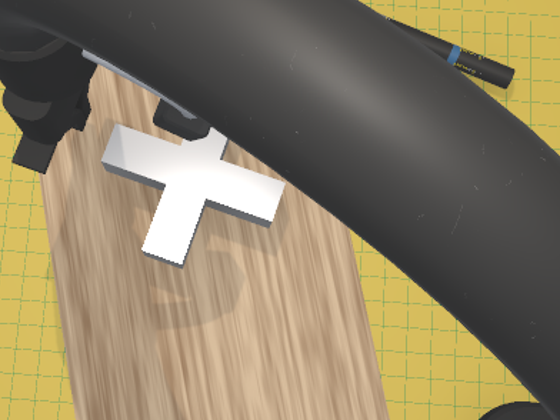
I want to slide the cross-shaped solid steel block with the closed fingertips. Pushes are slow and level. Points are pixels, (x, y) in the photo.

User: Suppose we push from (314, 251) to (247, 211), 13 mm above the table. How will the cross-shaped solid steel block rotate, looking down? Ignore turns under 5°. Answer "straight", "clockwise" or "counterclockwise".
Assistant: straight
